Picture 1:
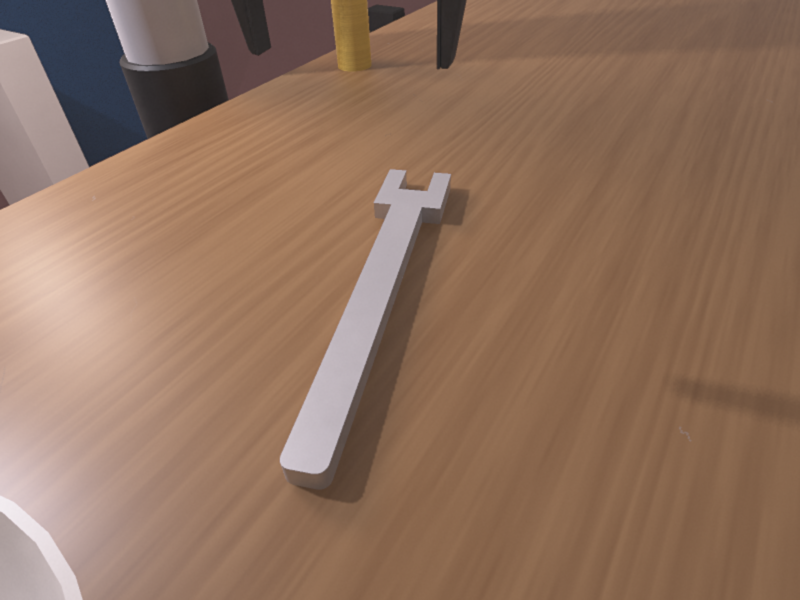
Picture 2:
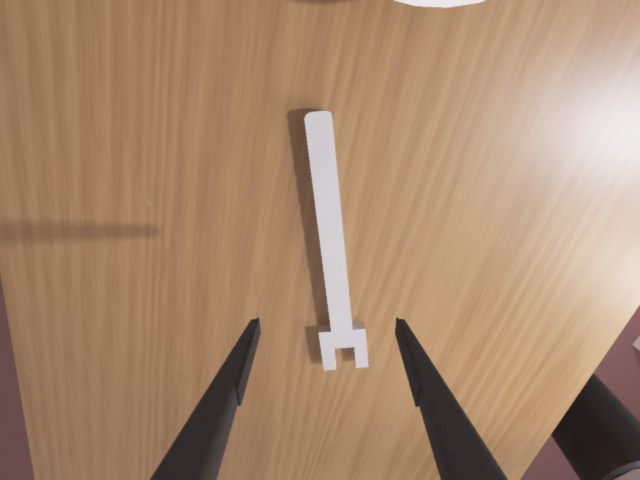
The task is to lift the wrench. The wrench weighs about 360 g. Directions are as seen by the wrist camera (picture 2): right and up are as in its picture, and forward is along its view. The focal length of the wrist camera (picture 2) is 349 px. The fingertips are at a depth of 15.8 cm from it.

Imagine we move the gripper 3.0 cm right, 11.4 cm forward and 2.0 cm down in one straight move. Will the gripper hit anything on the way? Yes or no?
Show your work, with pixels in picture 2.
Path of the gripper's tip: (327, 325) to (362, 314)
Height above the table: 11.9 cm to 2.2 cm
Nothing is in the way.
Answer: No

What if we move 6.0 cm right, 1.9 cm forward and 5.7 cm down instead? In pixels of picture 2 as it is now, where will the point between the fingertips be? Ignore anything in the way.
(445, 428)

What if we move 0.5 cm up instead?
(327, 315)
